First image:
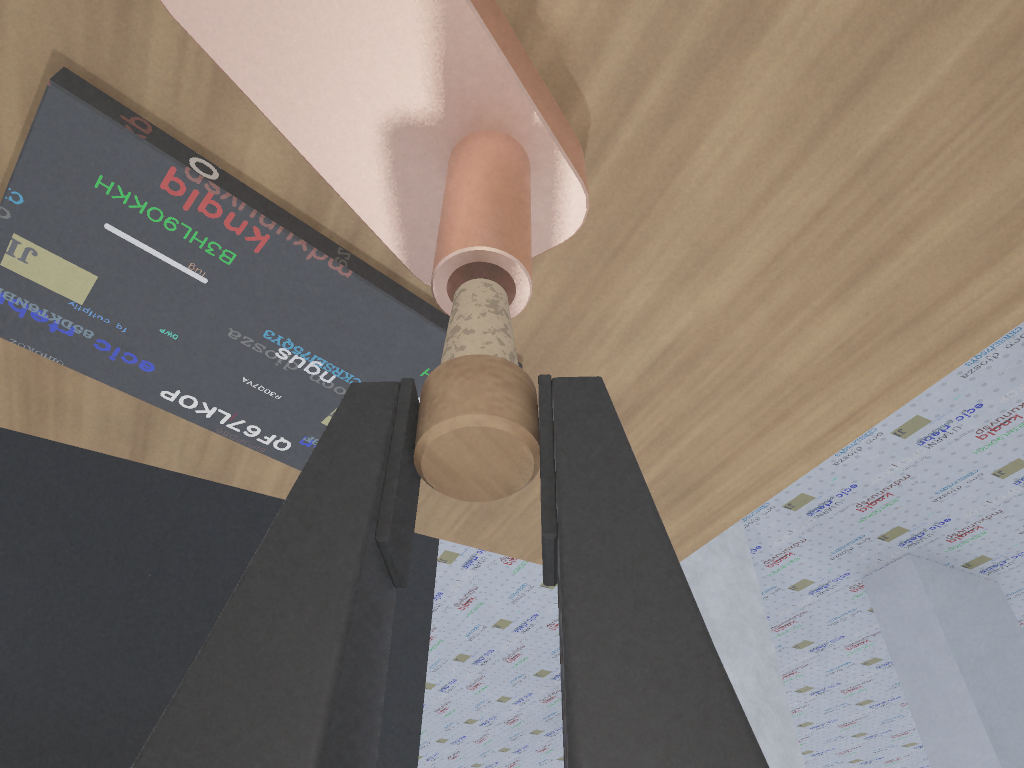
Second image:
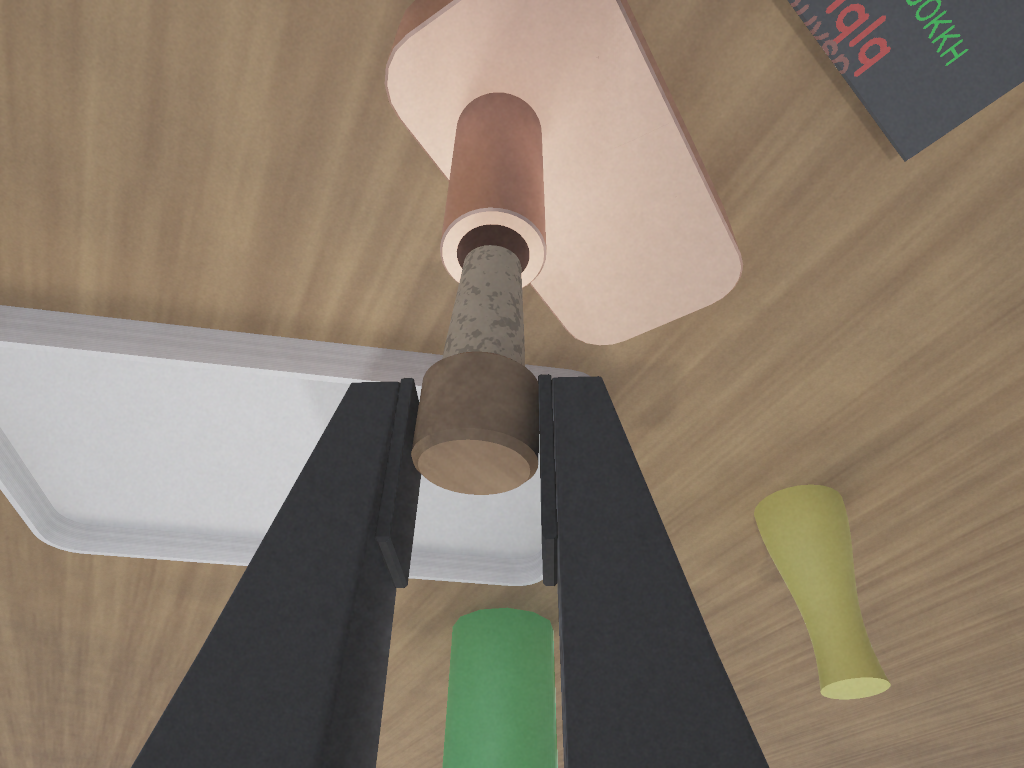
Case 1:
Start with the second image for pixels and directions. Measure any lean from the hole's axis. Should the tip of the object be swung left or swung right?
It should be swung left.

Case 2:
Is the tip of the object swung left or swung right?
It's swung right.

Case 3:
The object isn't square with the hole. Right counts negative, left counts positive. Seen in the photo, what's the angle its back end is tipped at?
2°

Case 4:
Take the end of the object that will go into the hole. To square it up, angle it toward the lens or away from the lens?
Away from the lens
